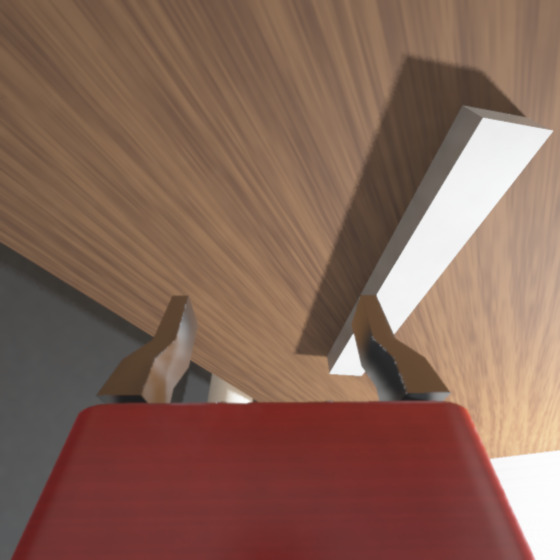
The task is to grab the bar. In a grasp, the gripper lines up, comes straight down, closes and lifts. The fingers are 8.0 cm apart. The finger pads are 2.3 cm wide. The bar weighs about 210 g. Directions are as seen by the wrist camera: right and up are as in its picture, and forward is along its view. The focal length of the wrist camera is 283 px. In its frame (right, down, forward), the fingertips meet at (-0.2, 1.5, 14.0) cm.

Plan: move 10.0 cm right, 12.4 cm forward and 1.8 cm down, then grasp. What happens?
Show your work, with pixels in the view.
Open fingertips: (341, 315) and (426, 315)
Their height above the table: 1.4 cm
Way in: clear.
The fingers overlap it by 0.7 cm from their tips.
Width at the pads: 4.1 cm
Once gripped, the pads press on it about 5° from head-on.
Weight: about 210 g
Center of mass: (393, 290), 3.1 cm horizontally from the middle of where it's gripped
The pads can hold that.
Answer: It's held firmly, and lifts cleanly.

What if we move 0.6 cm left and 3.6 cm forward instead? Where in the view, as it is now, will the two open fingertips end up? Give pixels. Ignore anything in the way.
(201, 304) and (330, 304)

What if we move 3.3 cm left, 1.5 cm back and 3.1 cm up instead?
(107, 243) and (289, 243)
